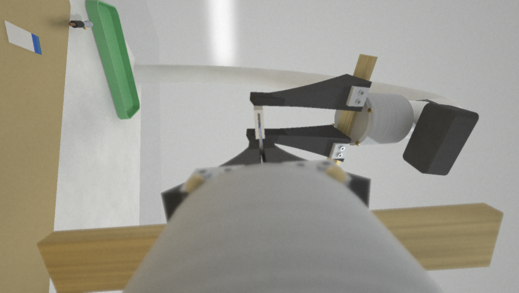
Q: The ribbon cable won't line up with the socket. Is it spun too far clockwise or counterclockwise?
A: It's spun 5.3° too far counterclockwise.

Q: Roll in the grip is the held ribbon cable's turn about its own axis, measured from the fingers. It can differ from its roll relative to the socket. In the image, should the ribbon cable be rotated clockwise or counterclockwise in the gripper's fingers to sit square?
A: clockwise

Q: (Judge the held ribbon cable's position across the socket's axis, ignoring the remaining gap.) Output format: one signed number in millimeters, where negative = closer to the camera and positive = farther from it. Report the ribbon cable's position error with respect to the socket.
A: 4.9

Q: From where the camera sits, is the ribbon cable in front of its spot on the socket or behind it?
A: behind
